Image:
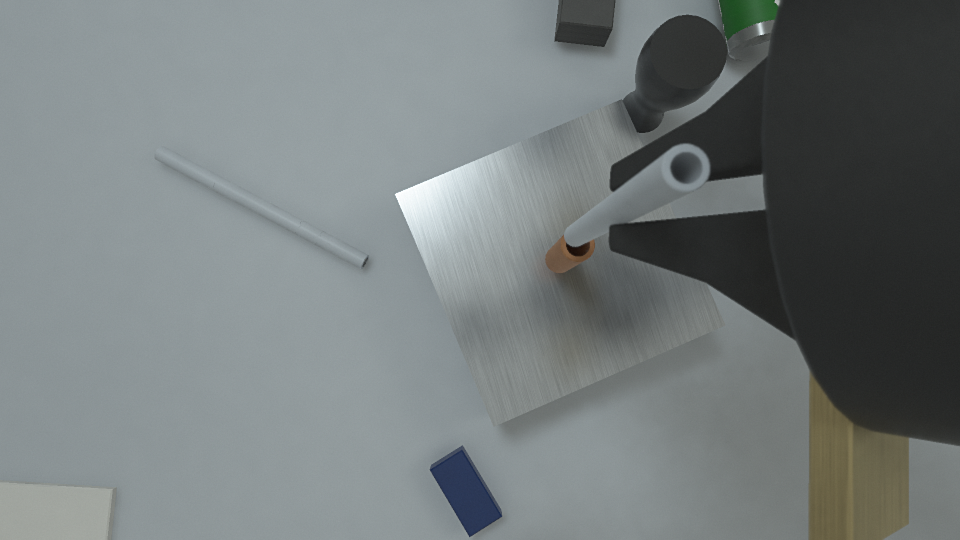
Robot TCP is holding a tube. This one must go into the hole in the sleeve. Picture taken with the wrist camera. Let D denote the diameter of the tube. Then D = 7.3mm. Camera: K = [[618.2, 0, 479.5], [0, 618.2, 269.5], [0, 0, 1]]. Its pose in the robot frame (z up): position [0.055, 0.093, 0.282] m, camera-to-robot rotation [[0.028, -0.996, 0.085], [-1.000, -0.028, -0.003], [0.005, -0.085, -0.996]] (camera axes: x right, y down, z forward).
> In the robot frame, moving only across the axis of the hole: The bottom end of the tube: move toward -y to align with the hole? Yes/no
Yes
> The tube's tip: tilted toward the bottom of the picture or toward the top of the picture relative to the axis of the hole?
Up
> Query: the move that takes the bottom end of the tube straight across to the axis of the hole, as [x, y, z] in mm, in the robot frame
[-2.3, -1.8, 0.0]
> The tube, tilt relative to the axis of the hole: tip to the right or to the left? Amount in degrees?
0°
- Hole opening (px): (578, 244)
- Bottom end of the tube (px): (575, 235)
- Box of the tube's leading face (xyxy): [564, 224, 586, 246]
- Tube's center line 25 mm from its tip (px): (588, 227)
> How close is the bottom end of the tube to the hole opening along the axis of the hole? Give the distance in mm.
Can't tell exactly when looking along the axis: about 0 to 10 mm. A look from the side would help.
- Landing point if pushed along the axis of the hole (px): (572, 237)
